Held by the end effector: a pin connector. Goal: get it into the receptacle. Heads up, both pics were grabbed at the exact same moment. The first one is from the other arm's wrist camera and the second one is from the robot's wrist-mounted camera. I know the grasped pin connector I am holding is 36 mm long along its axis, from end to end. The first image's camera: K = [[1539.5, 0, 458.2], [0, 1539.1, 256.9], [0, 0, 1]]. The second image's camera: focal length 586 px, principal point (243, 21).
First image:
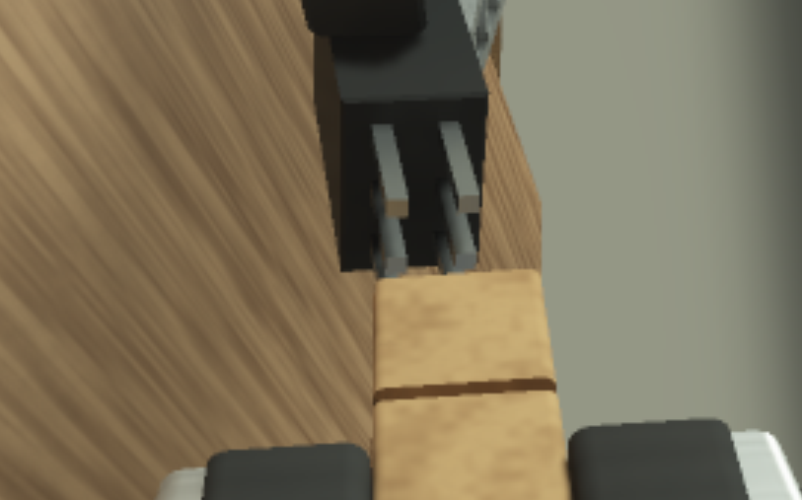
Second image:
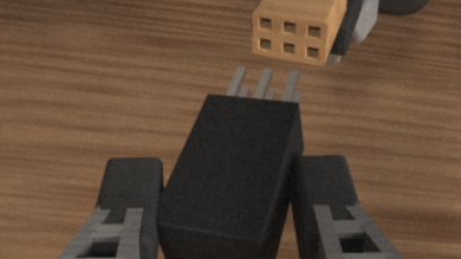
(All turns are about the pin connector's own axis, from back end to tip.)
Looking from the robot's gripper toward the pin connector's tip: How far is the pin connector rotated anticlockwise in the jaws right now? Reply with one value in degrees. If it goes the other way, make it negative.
10.0
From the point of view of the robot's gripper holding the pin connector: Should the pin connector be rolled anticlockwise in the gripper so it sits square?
no
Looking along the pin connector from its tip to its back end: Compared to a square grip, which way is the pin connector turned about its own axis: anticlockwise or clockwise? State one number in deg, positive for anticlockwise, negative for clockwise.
-10.0
